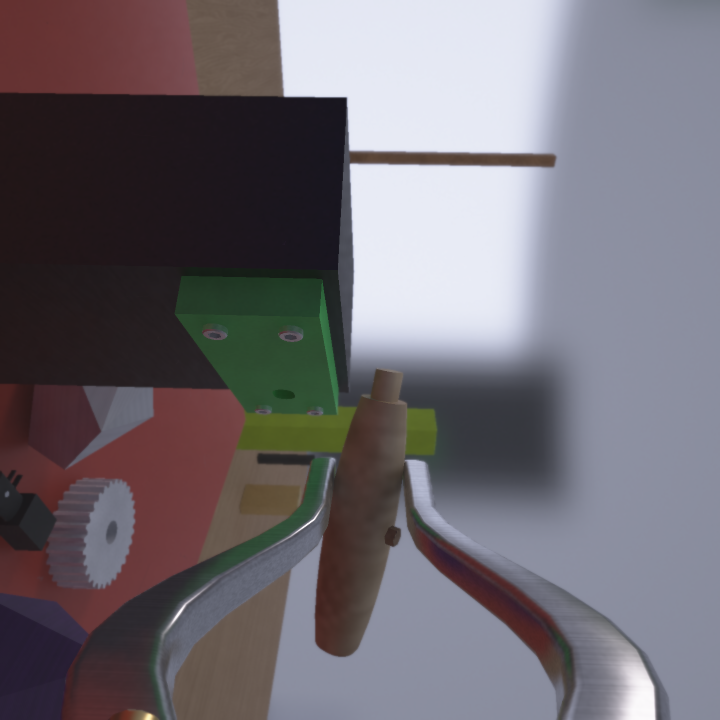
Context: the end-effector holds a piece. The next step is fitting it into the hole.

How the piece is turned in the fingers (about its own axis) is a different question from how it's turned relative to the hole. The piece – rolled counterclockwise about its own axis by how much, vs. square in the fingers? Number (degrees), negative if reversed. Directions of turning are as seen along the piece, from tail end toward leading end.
27

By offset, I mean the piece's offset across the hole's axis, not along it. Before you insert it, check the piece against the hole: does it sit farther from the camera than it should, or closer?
Closer

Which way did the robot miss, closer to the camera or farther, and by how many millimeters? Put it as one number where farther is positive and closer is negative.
-24.2 mm

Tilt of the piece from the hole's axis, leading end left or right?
Right

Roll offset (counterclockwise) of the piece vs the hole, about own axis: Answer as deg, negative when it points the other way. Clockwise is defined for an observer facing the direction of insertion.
25

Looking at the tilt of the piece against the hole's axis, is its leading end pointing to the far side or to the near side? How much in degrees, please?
Near side, 26°

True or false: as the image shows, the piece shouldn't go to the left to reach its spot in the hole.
False

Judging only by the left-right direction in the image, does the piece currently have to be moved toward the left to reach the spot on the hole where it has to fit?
Yes

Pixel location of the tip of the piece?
(389, 370)

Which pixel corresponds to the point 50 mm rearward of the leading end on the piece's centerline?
(343, 608)

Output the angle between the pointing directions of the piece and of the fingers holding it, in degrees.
76°

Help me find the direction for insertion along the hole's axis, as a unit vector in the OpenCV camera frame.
[0.03, -0.92, 0.38]

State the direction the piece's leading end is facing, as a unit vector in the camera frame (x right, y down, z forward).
[0.19, -0.98, -0.06]

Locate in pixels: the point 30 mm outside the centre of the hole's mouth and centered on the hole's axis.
(272, 524)

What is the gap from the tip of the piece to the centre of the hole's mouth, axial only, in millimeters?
1.8 mm

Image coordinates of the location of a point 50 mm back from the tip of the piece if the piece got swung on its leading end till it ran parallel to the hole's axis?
(386, 655)

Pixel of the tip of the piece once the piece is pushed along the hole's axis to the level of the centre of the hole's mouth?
(389, 362)
